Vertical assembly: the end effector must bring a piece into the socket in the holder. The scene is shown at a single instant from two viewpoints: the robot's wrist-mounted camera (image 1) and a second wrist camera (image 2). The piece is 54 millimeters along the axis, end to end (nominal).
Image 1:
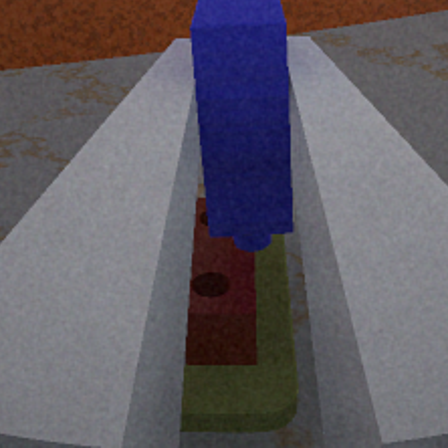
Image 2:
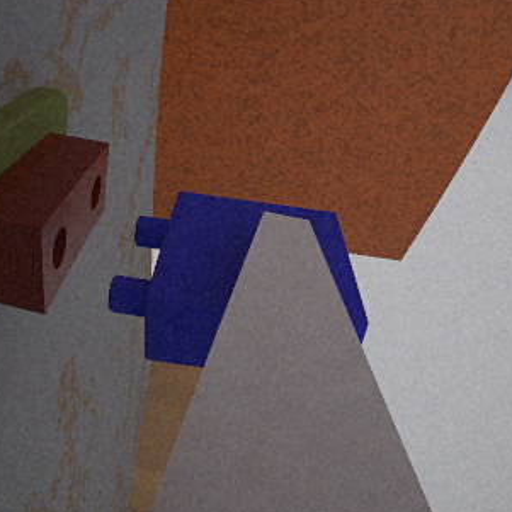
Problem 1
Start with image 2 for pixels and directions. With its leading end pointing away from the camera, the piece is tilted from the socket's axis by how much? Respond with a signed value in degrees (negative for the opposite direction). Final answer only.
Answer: +1
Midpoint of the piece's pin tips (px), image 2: (125, 258)
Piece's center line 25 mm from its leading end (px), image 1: (245, 117)
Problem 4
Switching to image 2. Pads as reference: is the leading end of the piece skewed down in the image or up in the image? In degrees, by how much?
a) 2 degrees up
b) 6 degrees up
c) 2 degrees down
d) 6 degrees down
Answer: c
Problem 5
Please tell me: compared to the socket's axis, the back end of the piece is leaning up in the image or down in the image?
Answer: Up
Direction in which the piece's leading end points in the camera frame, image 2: [-0.98, -0.14, -0.15]
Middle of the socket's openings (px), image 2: (79, 217)
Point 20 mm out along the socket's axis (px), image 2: (160, 233)
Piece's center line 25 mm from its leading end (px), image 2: (226, 273)
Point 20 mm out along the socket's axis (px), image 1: (210, 182)
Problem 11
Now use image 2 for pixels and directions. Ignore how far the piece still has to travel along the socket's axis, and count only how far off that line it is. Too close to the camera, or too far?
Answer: Too far.
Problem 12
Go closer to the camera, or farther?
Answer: Closer.
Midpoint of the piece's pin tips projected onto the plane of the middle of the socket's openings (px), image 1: (252, 246)
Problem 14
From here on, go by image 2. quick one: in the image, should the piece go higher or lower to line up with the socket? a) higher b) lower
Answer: a
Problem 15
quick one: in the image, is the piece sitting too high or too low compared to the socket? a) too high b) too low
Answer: b
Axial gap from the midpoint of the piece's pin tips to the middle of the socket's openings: 12 mm
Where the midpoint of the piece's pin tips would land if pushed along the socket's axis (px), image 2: (79, 249)
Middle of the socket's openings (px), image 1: (213, 248)
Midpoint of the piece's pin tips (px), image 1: (251, 208)
